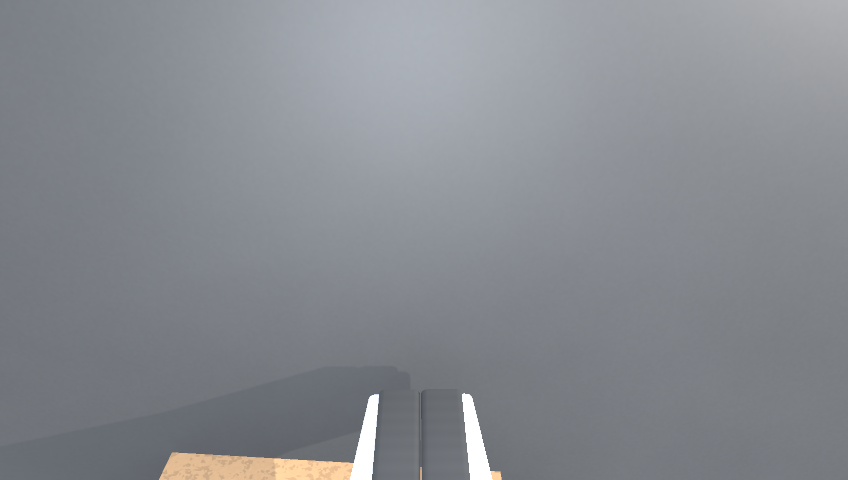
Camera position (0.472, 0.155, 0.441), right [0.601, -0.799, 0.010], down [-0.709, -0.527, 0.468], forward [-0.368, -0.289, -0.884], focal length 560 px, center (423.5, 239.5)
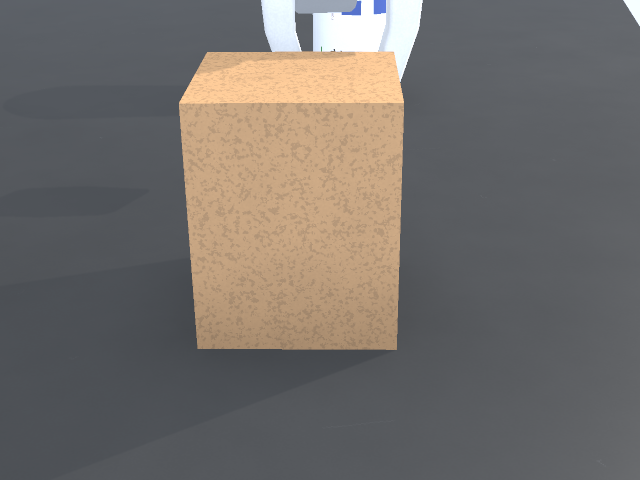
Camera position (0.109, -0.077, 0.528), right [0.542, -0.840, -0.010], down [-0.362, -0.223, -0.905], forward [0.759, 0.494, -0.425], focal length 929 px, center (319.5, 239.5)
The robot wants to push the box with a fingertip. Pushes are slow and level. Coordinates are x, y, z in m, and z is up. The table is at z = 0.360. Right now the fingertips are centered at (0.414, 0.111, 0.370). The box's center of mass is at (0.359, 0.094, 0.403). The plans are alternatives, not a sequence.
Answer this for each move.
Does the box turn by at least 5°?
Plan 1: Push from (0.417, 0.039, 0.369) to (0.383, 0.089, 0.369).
Yes
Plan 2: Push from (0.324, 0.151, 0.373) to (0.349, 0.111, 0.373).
No
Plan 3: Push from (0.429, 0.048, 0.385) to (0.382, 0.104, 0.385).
Yes
